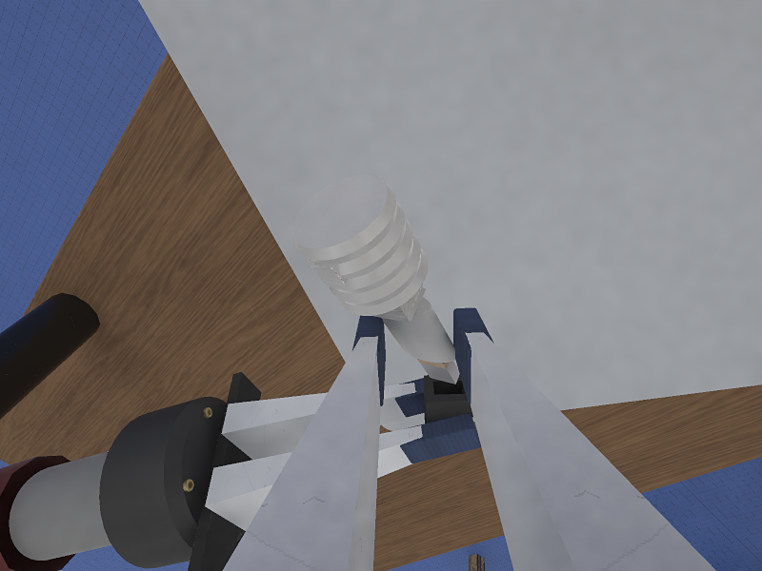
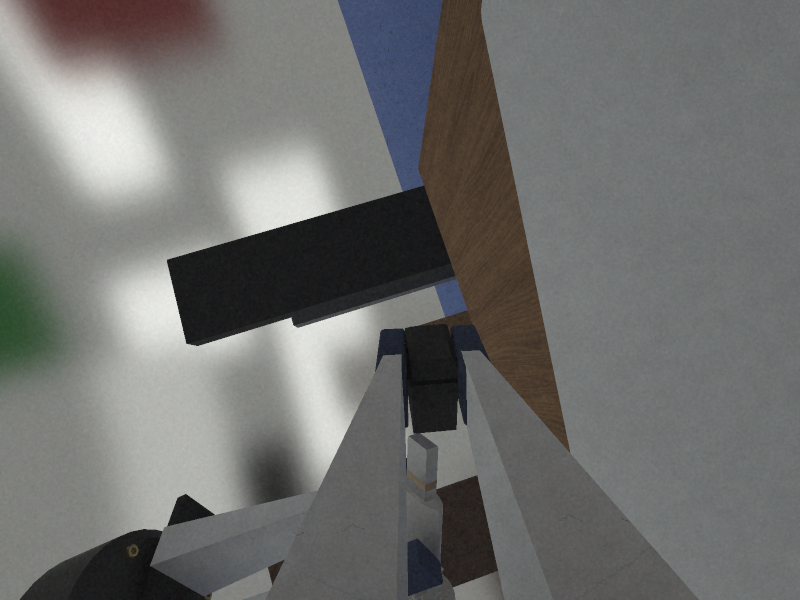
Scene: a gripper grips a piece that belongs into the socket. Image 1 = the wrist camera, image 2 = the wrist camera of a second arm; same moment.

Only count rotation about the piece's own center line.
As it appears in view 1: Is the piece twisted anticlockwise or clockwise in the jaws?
Clockwise

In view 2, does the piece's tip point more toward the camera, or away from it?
Toward
